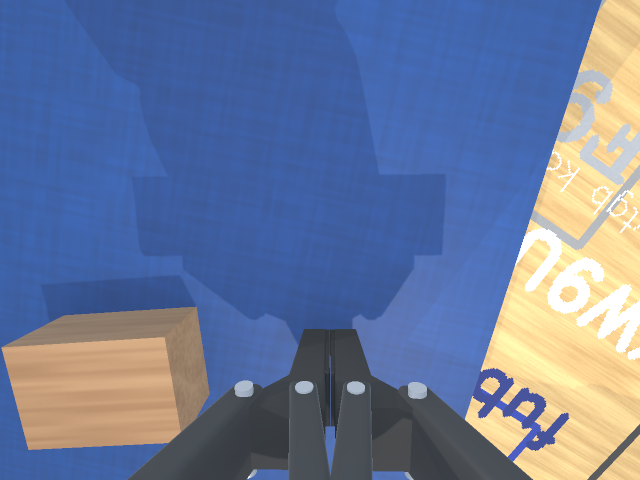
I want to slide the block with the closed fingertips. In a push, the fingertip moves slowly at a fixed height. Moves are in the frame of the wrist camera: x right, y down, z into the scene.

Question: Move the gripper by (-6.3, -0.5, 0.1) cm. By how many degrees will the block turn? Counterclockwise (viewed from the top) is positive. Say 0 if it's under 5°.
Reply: 7

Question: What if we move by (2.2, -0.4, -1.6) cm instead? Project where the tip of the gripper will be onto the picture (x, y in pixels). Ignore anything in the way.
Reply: (400, 355)
